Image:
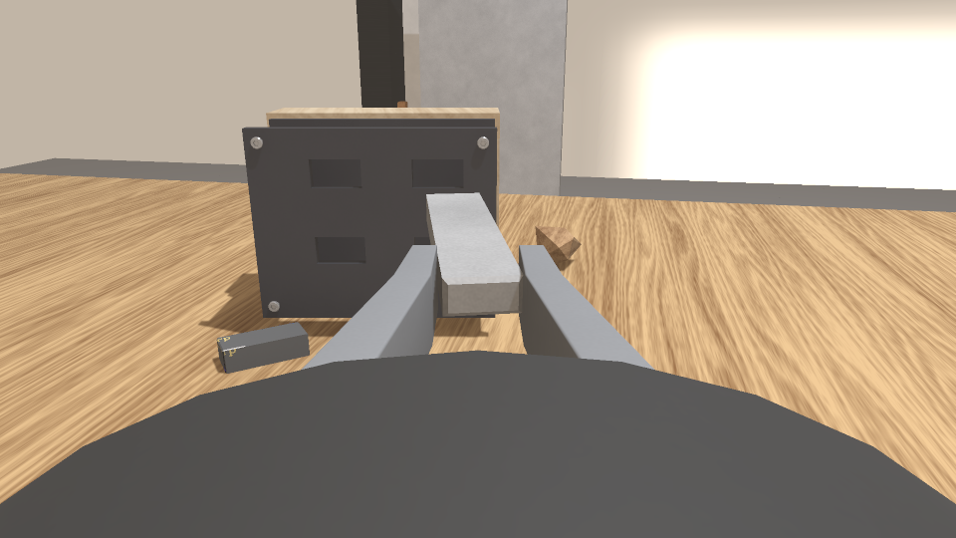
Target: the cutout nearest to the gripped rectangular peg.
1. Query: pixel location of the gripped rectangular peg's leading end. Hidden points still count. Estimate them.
(452, 205)
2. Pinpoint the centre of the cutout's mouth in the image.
(437, 174)
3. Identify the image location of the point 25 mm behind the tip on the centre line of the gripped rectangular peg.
(459, 224)
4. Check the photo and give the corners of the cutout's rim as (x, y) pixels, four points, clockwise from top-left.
(411, 159), (463, 159), (463, 188), (412, 188)
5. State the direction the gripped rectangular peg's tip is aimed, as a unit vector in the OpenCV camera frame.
[-0.12, -0.33, 0.94]
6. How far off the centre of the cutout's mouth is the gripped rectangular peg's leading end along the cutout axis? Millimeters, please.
Unclear from nearly end-on: probably 22 to 49 mm. A side view would help.
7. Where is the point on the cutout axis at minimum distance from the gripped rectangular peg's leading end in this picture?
(431, 194)
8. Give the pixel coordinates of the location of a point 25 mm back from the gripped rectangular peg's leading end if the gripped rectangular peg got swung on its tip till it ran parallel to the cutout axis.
(449, 224)
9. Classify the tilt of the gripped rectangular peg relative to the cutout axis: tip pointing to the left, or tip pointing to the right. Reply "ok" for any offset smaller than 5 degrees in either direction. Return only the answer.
left
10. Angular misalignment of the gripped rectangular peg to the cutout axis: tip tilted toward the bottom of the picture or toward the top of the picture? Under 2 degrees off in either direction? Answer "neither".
neither
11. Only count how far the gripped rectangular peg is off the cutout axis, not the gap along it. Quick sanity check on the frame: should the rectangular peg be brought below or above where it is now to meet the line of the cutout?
Above
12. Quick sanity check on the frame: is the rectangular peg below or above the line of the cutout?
Below
